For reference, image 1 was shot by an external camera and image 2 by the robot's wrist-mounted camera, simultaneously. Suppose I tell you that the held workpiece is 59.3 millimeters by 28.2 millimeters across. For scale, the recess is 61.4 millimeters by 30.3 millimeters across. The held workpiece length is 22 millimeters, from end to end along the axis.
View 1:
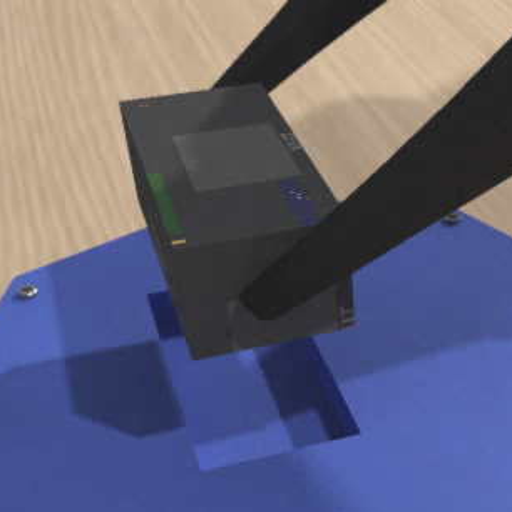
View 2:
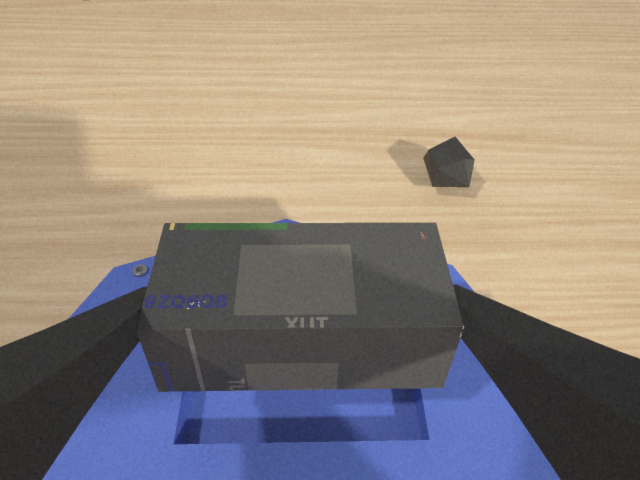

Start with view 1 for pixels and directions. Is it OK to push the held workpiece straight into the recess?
Yes. It's lined up and straight, so guide it straight in.

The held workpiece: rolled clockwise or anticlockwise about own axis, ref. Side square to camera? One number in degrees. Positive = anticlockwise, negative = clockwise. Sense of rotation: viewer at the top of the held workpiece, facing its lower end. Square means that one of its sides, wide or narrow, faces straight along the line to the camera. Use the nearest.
+9
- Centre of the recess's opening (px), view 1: (244, 358)
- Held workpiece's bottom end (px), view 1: (236, 258)
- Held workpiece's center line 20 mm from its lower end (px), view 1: (224, 162)
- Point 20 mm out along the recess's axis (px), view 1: (235, 275)
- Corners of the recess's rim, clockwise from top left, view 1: (146, 294), (279, 270), (361, 433), (200, 471)
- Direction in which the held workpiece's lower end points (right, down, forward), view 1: [-0.01, 0.77, 0.63]
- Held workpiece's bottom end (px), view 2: (301, 334)
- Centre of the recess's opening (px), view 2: (302, 385)
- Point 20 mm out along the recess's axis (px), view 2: (302, 341)
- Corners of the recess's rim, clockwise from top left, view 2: (191, 337), (411, 335), (429, 440), (173, 444)
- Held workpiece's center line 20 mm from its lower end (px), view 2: (301, 275)
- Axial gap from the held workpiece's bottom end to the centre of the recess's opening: 23.8 mm
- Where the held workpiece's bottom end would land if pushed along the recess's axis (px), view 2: (302, 387)
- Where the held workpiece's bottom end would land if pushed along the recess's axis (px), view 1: (248, 357)
